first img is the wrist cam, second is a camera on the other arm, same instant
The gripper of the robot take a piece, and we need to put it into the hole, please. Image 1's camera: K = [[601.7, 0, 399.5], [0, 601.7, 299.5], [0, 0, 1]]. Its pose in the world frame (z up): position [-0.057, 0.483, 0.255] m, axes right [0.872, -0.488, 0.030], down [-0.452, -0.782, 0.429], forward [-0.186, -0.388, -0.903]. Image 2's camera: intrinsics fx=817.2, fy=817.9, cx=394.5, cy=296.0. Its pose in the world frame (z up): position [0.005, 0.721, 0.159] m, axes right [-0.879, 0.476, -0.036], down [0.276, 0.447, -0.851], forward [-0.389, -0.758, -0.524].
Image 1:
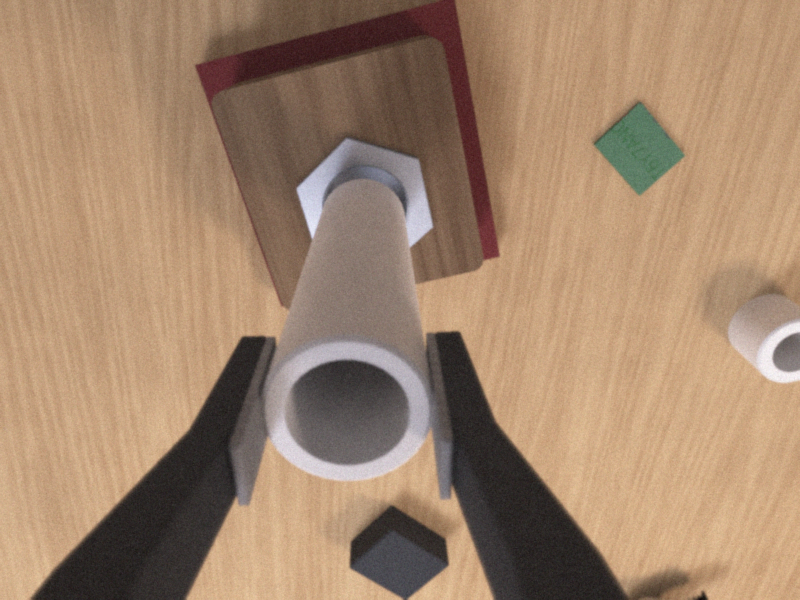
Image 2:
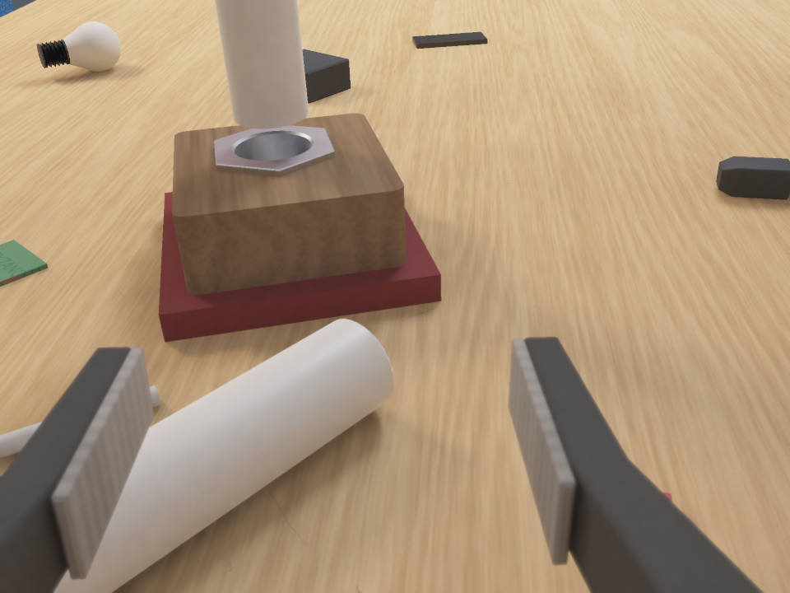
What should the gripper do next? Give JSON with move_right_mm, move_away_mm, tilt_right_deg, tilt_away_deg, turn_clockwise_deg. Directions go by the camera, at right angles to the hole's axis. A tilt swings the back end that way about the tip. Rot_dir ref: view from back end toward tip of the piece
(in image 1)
{"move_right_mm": 0.6, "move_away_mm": -0.8, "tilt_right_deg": 0, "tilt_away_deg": 2, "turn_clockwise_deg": 0}
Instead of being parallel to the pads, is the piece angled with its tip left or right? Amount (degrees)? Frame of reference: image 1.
0°
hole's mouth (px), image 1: (365, 208)
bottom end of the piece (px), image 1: (363, 220)
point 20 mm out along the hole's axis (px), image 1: (364, 226)
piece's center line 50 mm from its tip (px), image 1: (359, 272)
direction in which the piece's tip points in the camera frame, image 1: [-0.03, -0.40, 0.92]
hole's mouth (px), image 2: (272, 145)
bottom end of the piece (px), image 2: (271, 114)
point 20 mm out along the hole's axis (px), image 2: (266, 94)
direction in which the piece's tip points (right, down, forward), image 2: [0.04, 0.83, 0.55]
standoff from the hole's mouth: 12 mm
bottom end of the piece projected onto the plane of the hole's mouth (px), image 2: (274, 144)
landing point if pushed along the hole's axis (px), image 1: (364, 210)
